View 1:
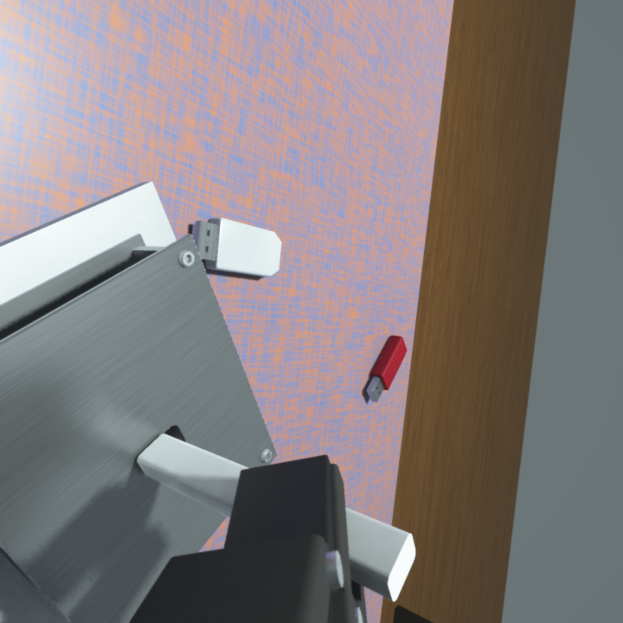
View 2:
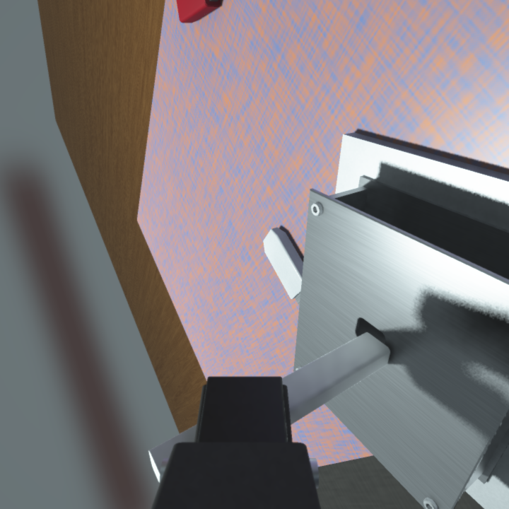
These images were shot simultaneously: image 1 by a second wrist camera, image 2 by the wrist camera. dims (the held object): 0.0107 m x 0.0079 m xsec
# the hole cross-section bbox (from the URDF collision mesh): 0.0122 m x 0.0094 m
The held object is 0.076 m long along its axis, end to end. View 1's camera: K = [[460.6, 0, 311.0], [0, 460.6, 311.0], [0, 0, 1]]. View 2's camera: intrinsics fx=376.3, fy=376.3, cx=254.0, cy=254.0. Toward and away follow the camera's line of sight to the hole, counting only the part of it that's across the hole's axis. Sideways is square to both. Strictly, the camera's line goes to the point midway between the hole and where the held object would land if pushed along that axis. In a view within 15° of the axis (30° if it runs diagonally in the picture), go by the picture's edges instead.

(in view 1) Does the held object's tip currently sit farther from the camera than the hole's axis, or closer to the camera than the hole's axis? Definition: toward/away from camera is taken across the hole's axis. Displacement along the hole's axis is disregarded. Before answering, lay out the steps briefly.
View 1: tip at (155, 454), hole at (167, 448)
View 2: tip at (375, 348), hole at (369, 335)
Let g be the gap along the axis, d the offset away from view 1's camera, and s the offset downward in view 1
s ≈ 2.8 mm
In view 1 it looks -2.0 mm out along the axis: 0.67 g + 0.74 d - 0.01 s = -2.0
In view 2 it looks 0.4 mm out along the axis: 0.78 g - 0.32 d - 0.54 s = 0.4
Solving: g = 1.0 mm, d = -3.6 mm
Answer: Closer

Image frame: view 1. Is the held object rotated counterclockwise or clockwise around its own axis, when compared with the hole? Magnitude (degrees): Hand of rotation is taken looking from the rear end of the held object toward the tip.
Counterclockwise, 1°

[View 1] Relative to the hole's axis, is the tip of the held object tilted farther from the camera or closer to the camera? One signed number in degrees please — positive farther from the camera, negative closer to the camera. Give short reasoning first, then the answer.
If it were straight, the held object would be seen about 41° from end-on
It's seen about 41° from end-on
Its rear end leans 41 - 41 = 0°
Answer: 0

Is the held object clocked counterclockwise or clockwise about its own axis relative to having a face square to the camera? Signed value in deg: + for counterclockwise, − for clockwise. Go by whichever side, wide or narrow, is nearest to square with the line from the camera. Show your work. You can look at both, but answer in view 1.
Across its tip, its midline runs from (141, 468) to (169, 441)
Square to the camera, that would run from (146, 472) to (165, 436)
So it's rolled about 25° clockwise
Answer: -25
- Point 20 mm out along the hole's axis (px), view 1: (213, 468)
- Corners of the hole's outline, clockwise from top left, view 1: (144, 451), (176, 422), (187, 444), (157, 474)
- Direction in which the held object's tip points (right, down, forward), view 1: [-0.81, -0.10, 0.58]
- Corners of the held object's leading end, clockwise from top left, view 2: (365, 330), (391, 349), (386, 367), (362, 347)
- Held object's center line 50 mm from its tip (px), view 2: (250, 421)
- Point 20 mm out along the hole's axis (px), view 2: (326, 359)
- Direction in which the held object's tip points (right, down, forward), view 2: [0.83, -0.28, 0.48]
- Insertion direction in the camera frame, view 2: [0.83, -0.28, 0.48]
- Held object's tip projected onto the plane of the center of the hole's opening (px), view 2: (378, 347)
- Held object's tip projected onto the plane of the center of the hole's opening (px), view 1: (153, 453)
